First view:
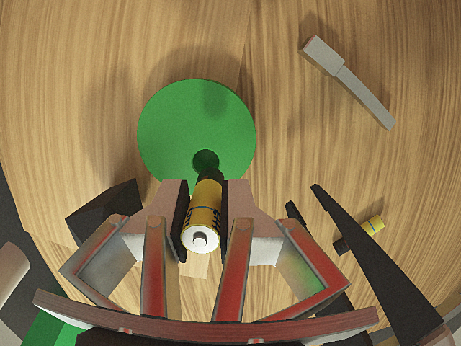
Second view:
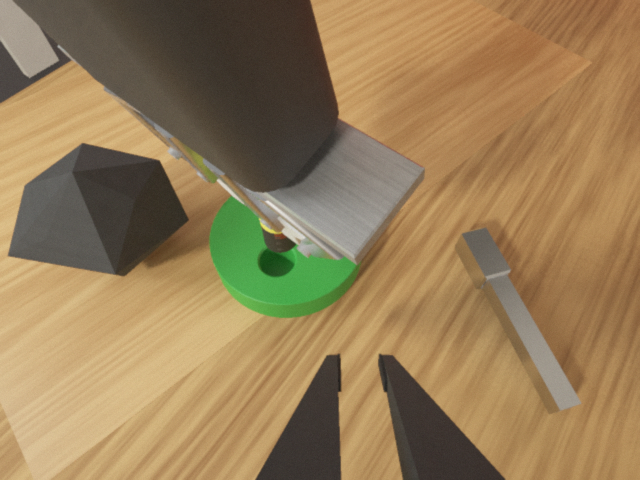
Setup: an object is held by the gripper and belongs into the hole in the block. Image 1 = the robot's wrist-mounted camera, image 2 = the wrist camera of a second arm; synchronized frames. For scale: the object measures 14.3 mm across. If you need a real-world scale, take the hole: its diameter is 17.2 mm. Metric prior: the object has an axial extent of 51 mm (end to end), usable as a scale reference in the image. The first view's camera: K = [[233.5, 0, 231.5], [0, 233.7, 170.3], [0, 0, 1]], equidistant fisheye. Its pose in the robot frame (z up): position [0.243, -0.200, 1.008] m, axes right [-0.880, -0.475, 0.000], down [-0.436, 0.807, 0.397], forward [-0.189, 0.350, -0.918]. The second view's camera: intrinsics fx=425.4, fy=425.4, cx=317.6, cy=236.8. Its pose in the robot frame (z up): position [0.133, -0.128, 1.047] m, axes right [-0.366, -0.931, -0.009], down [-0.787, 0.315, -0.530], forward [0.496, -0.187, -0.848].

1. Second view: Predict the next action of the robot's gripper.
Move the object 3.3 mm left and 4.3 mm away from the camera. Then push it straight in.
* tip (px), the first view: [211, 179]
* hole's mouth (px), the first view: [205, 162]
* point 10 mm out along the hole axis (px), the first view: [204, 168]
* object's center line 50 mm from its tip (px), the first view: [200, 240]
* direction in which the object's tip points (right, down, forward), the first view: [0.00, -0.39, 0.92]
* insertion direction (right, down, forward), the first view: [0.00, -0.40, 0.92]
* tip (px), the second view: [281, 238]
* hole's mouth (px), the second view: [277, 259]
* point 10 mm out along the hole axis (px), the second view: [275, 248]
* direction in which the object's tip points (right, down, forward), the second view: [0.01, 0.53, 0.85]
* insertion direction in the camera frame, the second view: [0.01, 0.53, 0.85]
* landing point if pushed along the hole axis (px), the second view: [285, 266]
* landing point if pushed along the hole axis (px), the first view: [214, 162]
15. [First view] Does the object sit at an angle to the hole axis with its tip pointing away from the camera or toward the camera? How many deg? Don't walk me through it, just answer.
0 degrees
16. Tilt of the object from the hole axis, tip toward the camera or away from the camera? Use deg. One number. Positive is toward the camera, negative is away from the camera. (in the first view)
0
